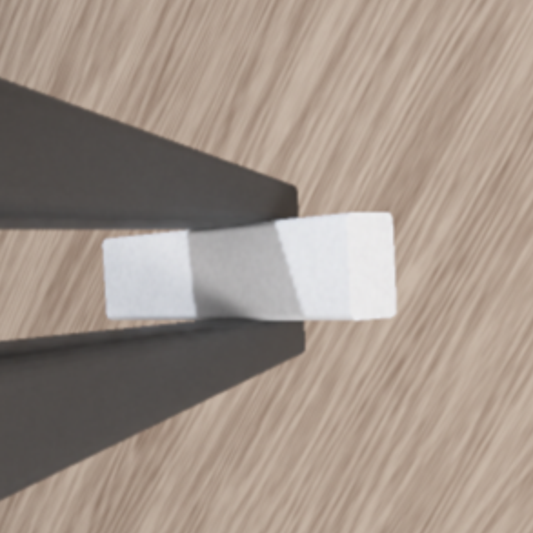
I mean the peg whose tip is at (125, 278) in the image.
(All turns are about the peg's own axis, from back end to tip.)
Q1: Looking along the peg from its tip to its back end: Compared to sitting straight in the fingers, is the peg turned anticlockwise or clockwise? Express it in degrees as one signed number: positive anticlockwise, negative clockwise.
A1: 0

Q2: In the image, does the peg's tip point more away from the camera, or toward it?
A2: Away
